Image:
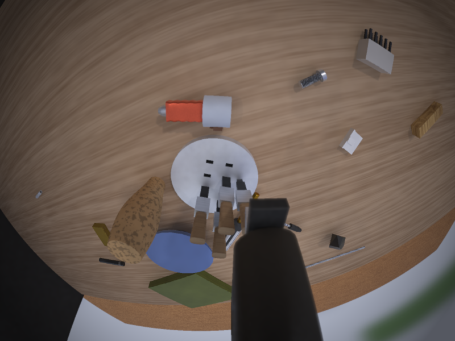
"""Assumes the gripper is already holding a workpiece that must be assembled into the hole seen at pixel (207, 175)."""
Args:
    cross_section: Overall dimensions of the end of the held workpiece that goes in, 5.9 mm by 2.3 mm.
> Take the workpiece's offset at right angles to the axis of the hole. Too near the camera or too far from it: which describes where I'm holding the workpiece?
Too far from it.
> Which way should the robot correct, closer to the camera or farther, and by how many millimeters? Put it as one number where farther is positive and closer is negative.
-4 mm
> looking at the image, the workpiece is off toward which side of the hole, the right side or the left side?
the right side
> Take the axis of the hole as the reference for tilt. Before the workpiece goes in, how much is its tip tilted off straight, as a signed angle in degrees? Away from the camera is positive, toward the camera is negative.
+8°
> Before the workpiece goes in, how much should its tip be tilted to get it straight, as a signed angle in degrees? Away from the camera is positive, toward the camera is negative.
-8°
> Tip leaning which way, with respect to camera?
Away from the camera.
